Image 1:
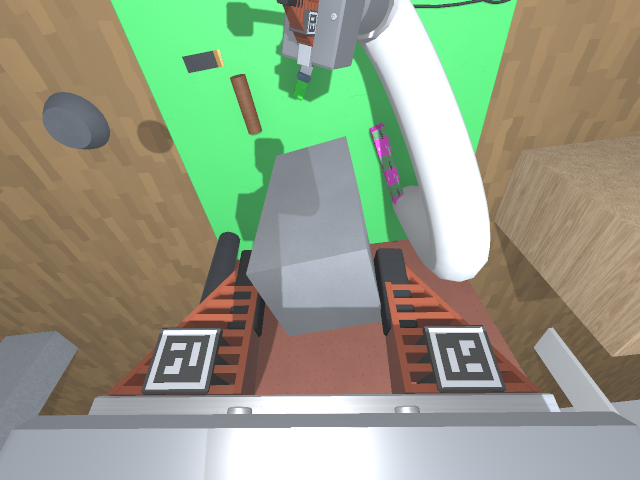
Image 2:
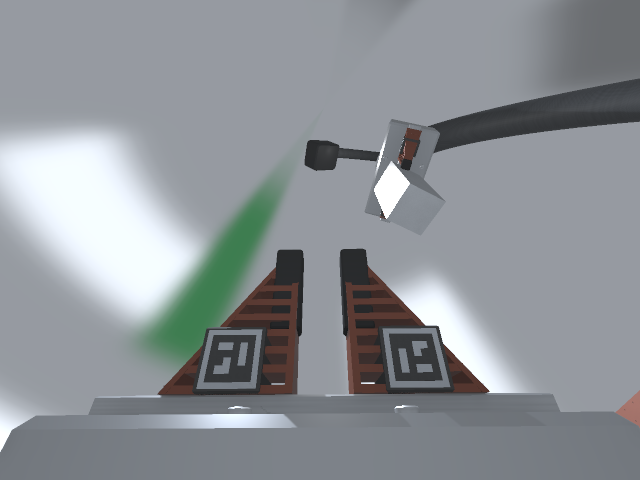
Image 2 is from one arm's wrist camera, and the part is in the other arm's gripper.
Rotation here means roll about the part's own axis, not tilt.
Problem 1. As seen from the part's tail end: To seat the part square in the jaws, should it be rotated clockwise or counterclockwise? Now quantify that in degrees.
clockwise, 16°

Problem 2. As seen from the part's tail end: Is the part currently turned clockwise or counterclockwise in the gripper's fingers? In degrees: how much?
counterclockwise, 16°
